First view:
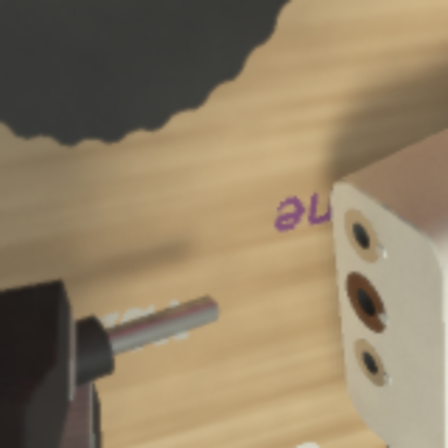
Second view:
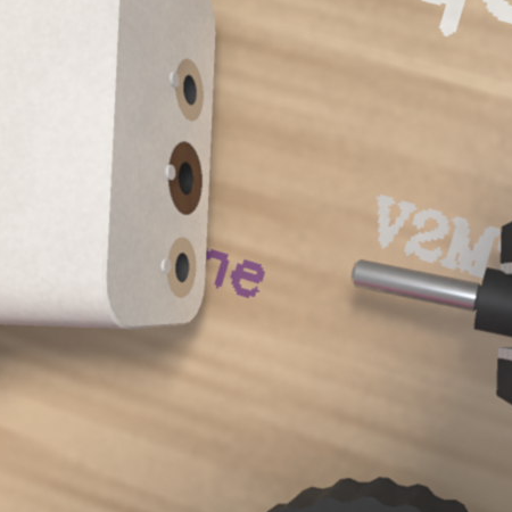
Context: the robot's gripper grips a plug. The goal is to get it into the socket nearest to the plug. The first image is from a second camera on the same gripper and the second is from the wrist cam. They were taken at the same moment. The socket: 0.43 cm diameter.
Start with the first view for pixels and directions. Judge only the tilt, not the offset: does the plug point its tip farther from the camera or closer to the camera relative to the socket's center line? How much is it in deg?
7° farther
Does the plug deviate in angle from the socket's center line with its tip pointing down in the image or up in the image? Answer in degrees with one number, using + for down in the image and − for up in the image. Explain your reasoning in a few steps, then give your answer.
Tip at (214, 307)
20 mm back along its center line: (87, 349)
If it were straight, that would be at (91, 367)
The difference has a component of 17.8 px up in the image
At about 7.22 px/mm, that's 17.8 / 7.22 = 2.5 mm
Its tail end leans asin(2.5 / 20) = 7° that way, so its tip points down in the image
Final answer: 7
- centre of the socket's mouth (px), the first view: (361, 235)
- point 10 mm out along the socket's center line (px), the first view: (304, 263)
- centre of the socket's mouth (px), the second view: (182, 267)
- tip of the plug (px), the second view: (354, 272)
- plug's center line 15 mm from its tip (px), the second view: (459, 293)
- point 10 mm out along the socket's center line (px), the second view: (249, 269)
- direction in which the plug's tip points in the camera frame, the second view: [-0.97, -0.20, 0.12]
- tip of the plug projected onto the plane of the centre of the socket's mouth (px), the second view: (182, 267)
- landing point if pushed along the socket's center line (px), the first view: (361, 235)
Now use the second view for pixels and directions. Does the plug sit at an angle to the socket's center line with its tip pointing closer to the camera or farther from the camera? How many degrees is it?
1° farther
